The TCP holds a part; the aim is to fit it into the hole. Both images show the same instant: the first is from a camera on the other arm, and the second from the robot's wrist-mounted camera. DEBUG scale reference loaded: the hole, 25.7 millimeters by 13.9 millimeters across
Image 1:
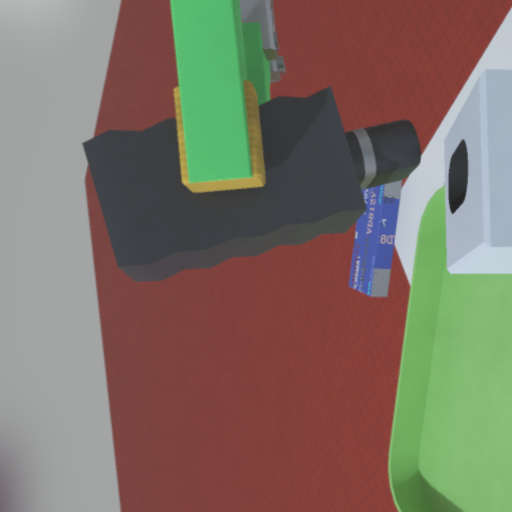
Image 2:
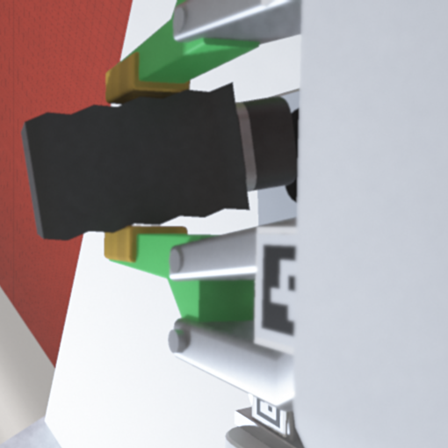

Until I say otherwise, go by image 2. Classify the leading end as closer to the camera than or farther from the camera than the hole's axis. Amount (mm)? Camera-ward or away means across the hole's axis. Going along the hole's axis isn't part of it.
closer, 6.8 mm
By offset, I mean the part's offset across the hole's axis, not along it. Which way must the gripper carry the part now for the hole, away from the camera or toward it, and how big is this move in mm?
Away from the camera, 6.8 mm.
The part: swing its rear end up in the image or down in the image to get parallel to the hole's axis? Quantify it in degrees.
up, 8°
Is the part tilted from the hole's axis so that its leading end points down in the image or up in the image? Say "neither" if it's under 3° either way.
up
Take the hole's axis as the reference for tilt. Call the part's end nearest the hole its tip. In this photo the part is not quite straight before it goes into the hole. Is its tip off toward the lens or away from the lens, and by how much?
Toward the lens, 15°
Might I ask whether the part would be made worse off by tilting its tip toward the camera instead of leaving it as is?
Yes
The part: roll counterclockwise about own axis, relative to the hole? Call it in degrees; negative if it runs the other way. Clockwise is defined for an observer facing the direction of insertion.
-1
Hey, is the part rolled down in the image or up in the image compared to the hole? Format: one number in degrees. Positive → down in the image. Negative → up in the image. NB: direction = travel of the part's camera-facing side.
1
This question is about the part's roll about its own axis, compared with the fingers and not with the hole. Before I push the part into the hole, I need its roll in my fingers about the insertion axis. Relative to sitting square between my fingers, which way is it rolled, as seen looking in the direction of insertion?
Clockwise
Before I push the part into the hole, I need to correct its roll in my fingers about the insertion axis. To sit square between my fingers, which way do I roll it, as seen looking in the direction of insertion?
Counterclockwise
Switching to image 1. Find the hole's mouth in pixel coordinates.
(457, 178)
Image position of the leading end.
(406, 150)
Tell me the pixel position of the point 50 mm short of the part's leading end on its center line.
(184, 201)
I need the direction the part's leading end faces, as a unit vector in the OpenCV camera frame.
[0.92, -0.27, 0.28]
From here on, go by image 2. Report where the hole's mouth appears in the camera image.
(301, 155)
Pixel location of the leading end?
(285, 140)
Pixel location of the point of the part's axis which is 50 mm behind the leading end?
(89, 172)
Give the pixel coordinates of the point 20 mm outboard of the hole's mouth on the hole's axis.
(237, 156)
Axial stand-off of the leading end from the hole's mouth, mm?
11.0 mm
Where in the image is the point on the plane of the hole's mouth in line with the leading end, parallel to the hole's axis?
(321, 139)
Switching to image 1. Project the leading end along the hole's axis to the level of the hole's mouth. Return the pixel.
(454, 150)
